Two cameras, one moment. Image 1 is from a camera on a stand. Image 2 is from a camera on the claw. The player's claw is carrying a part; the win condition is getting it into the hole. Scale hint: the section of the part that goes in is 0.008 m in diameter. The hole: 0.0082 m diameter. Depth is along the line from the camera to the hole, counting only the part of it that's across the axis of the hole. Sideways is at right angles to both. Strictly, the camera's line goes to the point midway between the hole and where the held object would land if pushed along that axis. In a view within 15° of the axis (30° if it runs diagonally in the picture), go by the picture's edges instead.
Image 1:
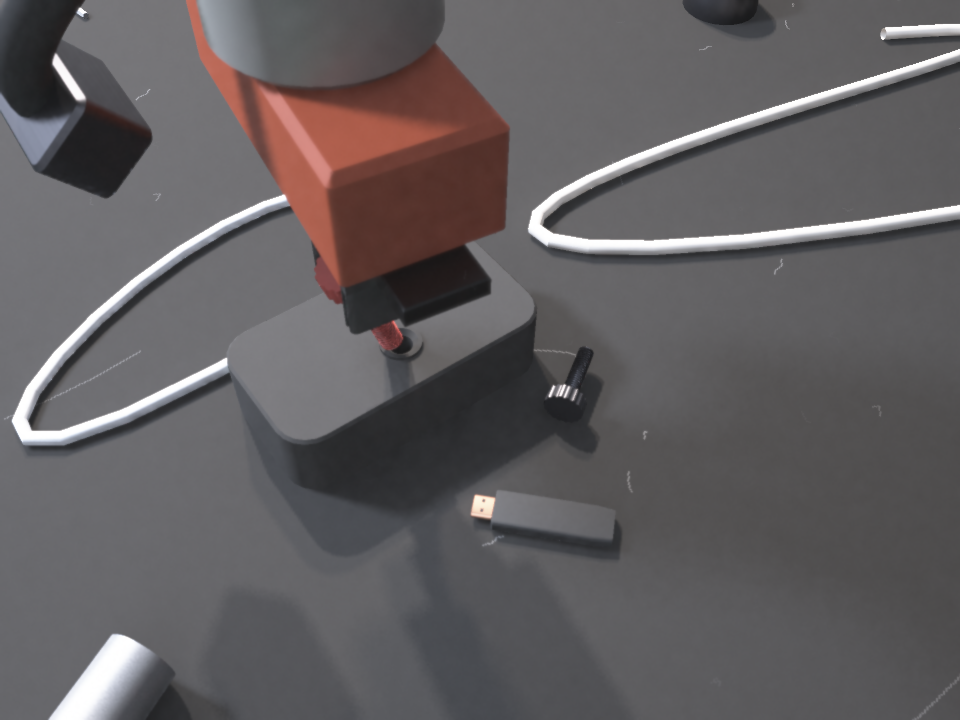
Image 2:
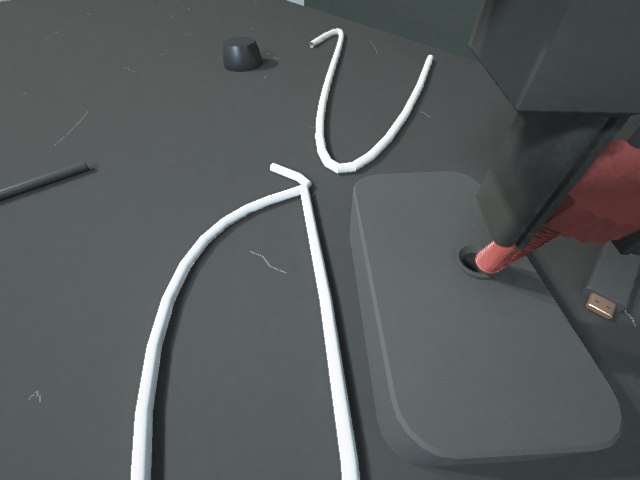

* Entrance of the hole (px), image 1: [400, 341]
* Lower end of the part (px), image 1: [391, 340]
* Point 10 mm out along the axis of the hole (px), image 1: [399, 321]
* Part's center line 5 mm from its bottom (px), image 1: [386, 332]
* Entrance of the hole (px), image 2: [477, 259]
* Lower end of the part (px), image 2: [488, 261]
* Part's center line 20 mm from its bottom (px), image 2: [527, 234]
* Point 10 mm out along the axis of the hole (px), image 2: [490, 239]
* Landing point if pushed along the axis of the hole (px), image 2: [483, 268]
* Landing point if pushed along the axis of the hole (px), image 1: [392, 347]

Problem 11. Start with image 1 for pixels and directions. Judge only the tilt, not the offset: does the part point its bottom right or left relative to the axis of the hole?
Right

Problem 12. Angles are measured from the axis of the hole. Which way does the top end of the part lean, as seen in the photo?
Left

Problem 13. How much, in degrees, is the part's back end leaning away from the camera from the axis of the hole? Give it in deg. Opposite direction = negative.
-7

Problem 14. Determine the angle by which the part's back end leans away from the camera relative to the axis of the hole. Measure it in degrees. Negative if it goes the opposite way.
-7

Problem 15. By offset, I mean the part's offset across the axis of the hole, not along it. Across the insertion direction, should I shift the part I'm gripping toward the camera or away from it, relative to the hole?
I should shift it away from the camera.

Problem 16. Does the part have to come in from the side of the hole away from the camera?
No

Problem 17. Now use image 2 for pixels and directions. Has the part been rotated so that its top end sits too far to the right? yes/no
yes

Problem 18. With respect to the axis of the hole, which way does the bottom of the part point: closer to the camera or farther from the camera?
Farther
